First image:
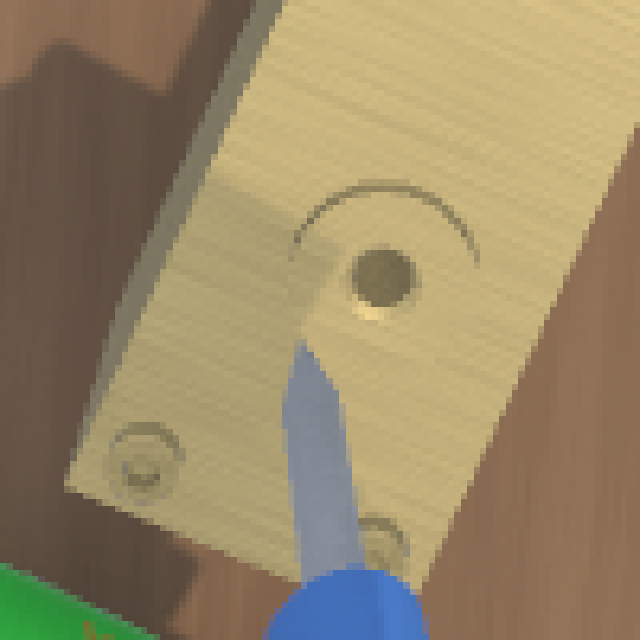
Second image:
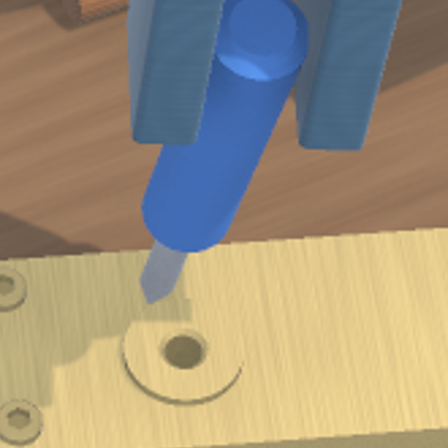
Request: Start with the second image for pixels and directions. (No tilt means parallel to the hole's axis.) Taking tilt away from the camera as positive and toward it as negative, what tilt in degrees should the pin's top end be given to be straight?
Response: +10°

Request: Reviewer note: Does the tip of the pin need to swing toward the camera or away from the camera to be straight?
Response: The tip needs to swing 10° toward the camera.

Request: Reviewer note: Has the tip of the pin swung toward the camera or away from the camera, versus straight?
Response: The tip has swung 10° away from the camera.

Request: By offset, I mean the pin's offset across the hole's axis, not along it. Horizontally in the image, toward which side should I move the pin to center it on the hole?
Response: The right.

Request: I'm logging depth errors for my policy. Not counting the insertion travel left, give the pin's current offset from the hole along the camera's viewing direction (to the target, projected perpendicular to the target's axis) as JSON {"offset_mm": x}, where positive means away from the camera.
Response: {"offset_mm": 4.0}

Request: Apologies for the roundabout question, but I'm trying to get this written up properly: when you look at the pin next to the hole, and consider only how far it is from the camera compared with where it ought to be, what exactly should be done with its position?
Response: Move it closer to the camera

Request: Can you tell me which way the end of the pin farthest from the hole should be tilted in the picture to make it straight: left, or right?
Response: Left

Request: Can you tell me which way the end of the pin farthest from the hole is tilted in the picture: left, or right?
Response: Right

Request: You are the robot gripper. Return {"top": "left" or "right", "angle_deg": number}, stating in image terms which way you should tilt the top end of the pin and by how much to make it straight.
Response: {"top": "left", "angle_deg": 7}
